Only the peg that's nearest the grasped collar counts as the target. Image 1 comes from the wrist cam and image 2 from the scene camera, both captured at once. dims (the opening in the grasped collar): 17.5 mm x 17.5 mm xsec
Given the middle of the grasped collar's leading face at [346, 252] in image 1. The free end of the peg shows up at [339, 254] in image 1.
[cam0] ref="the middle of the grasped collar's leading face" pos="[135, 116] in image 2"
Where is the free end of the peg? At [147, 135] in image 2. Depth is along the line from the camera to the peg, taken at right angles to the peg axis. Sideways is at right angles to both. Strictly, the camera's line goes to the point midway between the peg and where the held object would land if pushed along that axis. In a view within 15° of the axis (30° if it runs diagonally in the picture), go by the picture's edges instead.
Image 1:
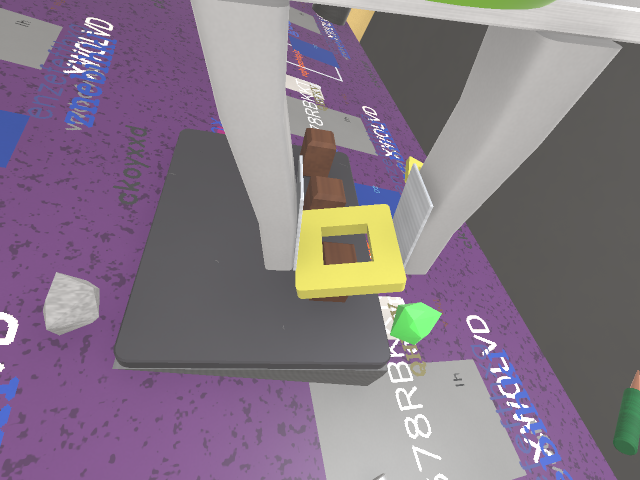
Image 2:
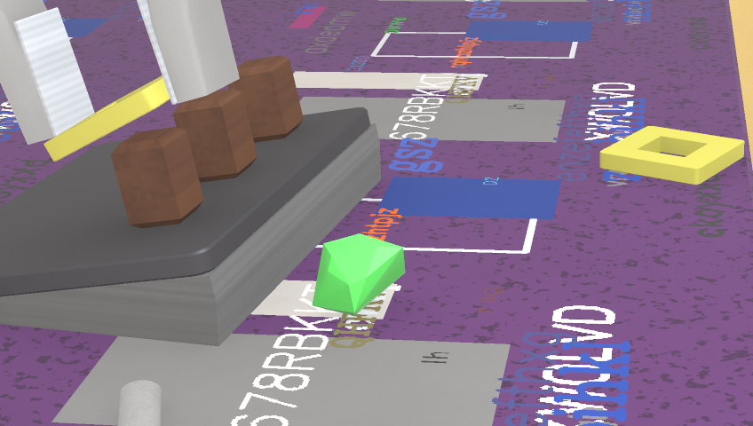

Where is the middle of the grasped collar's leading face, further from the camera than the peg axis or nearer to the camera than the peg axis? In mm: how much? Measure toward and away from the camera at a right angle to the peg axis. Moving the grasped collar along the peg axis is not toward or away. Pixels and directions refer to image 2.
nearer, 3.8 mm

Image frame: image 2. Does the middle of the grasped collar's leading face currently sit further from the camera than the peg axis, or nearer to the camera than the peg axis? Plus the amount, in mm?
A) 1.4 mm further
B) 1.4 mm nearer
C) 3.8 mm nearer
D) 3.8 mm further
C

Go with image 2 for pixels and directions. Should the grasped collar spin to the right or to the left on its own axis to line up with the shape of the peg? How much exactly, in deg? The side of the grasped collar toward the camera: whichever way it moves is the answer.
right, 2.0°

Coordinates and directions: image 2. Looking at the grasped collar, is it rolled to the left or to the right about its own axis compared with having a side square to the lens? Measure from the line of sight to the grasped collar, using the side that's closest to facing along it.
left

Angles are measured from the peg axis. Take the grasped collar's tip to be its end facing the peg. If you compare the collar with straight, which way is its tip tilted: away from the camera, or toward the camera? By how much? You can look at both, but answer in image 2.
Toward the camera, 8.4 degrees

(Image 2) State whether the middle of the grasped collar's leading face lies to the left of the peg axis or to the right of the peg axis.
left

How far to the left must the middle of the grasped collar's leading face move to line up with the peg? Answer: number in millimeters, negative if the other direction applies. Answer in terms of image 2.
-1.8
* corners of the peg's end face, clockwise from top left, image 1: [323, 241], [351, 244], [355, 268], [326, 265]
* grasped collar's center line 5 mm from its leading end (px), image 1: [346, 244]
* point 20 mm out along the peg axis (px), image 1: [355, 220]
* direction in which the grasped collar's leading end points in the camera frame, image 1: [0.07, 0.64, 0.77]
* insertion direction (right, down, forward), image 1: [-0.23, 0.64, 0.73]
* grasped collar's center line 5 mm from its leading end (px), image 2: [125, 99]
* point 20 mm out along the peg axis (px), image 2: [128, 64]
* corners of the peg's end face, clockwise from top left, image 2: [118, 144], [137, 132], [175, 126], [157, 139]
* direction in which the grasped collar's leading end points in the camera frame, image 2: [0.48, 0.86, 0.16]
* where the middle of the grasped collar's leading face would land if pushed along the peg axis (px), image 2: [141, 139]
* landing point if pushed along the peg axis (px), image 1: [341, 263]
